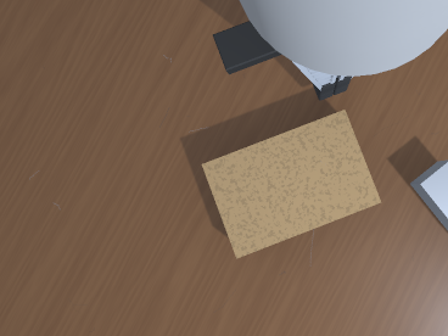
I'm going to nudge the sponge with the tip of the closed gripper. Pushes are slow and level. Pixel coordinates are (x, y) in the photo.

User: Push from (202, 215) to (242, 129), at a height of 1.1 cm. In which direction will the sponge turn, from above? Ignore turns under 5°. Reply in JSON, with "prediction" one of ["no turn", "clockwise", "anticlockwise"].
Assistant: {"prediction": "clockwise"}
